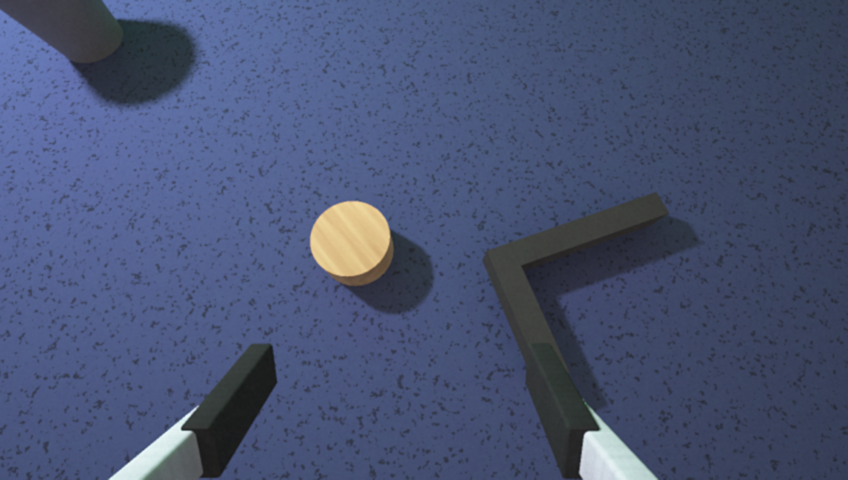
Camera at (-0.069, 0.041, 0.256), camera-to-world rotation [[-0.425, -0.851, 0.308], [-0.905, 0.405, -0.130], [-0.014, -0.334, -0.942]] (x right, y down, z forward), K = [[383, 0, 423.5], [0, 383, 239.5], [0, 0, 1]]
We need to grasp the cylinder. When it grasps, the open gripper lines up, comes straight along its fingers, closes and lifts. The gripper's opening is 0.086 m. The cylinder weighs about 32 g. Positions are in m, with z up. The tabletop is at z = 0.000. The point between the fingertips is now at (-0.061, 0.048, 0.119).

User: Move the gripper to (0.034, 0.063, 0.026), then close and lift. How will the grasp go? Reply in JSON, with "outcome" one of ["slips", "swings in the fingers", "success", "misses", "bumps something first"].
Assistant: {"outcome": "success"}

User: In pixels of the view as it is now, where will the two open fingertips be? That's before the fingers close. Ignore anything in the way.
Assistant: (262, 237) and (396, 237)

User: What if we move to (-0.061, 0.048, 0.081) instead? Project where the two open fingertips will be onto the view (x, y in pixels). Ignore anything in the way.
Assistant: (308, 366) and (505, 366)

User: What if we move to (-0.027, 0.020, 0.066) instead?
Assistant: (347, 278) and (516, 277)
